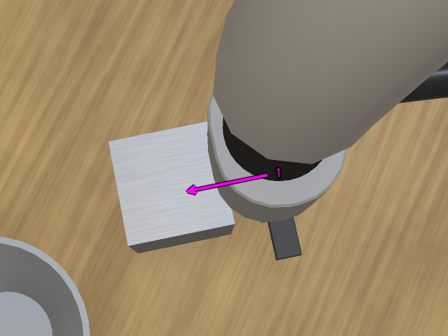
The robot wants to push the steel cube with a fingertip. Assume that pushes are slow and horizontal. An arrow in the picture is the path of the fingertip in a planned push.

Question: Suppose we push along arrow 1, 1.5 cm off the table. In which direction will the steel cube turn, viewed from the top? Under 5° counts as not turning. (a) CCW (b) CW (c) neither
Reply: c
